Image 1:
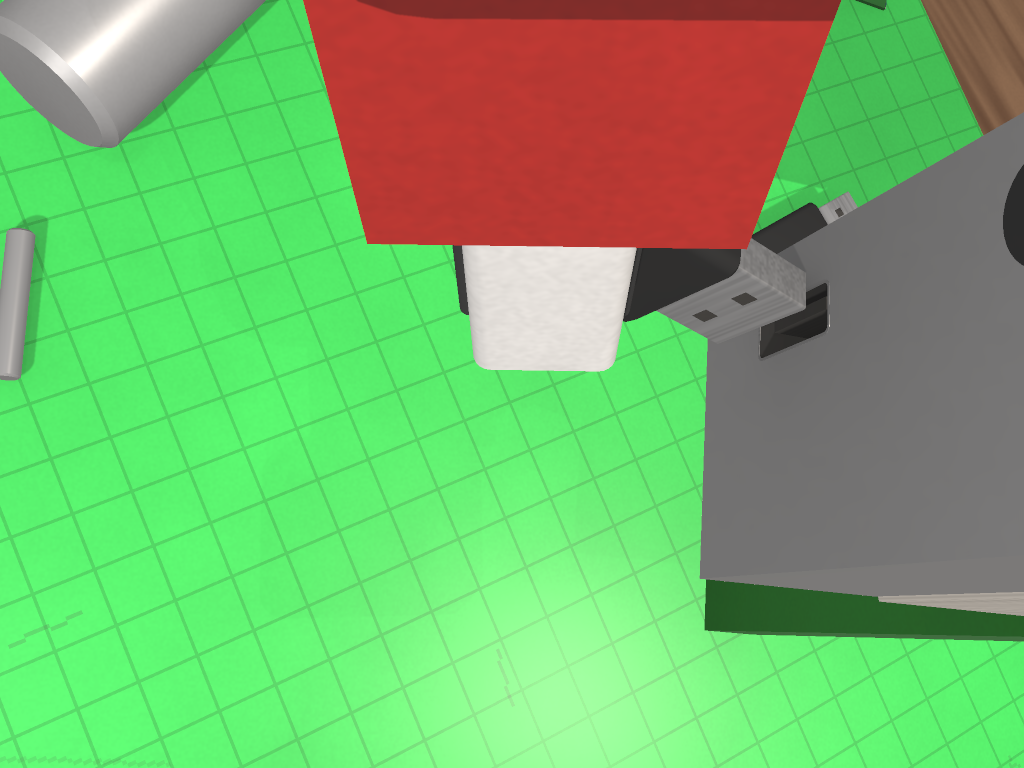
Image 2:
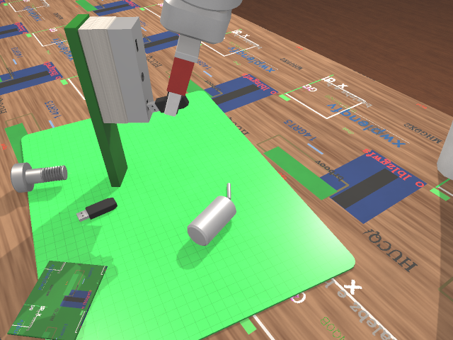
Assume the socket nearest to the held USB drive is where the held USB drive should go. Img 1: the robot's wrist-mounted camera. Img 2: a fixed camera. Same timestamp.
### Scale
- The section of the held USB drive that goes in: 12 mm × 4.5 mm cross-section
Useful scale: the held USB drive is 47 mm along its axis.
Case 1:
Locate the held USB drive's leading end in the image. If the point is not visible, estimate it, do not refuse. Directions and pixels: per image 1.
(761, 309)
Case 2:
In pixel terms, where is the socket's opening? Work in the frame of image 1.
(792, 322)
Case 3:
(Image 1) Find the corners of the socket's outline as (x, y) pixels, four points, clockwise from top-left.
(760, 314), (828, 281), (827, 330), (759, 359)
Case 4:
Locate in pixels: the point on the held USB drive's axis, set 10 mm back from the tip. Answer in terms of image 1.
(696, 271)
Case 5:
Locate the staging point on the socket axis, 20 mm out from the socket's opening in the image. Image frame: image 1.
(616, 289)
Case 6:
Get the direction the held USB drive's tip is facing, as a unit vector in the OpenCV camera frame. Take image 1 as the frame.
[0.78, 0.35, 0.52]
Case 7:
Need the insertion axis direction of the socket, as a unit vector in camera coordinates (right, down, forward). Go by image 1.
[0.95, 0.14, 0.29]
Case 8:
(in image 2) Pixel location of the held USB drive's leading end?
(149, 107)
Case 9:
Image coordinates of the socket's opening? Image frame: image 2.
(147, 105)
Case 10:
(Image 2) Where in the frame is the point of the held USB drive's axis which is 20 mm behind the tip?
(164, 104)
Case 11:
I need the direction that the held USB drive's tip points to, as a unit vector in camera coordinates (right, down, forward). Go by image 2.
[-0.92, 0.12, 0.38]
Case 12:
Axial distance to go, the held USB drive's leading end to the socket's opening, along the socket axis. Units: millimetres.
2.3 mm
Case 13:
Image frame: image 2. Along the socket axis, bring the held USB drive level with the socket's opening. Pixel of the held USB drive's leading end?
(147, 107)
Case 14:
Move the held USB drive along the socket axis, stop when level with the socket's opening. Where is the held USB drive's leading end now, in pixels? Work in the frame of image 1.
(779, 313)
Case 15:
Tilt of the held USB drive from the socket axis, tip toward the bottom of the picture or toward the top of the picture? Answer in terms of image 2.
Down
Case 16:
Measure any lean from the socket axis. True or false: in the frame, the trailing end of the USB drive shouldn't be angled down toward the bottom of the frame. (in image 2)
False
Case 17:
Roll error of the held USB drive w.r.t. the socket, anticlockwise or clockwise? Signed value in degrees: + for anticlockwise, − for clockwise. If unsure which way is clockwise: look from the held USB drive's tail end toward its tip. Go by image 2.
9.5
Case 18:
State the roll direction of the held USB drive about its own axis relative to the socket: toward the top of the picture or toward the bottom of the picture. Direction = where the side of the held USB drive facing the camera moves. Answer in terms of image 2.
Down
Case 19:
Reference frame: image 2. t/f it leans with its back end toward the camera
true
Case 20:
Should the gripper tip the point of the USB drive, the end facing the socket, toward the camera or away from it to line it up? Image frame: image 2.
Toward the camera
